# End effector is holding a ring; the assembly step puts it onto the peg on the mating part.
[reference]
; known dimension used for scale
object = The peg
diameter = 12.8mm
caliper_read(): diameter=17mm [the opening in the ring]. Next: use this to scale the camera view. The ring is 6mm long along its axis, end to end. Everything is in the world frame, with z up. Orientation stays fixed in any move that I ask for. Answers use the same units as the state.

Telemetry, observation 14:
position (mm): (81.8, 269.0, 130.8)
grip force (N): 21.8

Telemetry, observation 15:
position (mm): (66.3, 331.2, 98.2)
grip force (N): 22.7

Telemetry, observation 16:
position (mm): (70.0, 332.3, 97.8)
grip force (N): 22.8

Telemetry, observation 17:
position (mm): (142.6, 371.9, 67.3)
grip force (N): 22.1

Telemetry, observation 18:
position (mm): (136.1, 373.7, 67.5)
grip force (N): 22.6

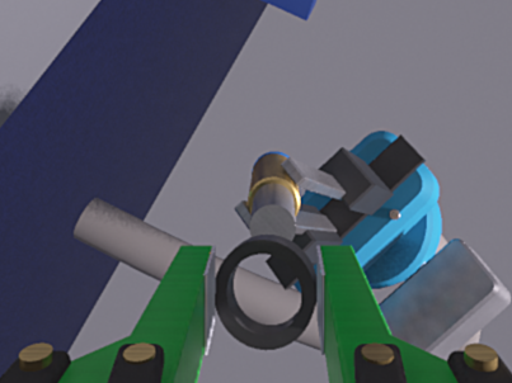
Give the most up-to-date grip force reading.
22.6 N
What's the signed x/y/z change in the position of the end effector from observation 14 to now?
(54.3, 104.7, -63.3)
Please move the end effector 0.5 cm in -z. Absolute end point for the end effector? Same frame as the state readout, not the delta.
(136.1, 373.7, 62.5)
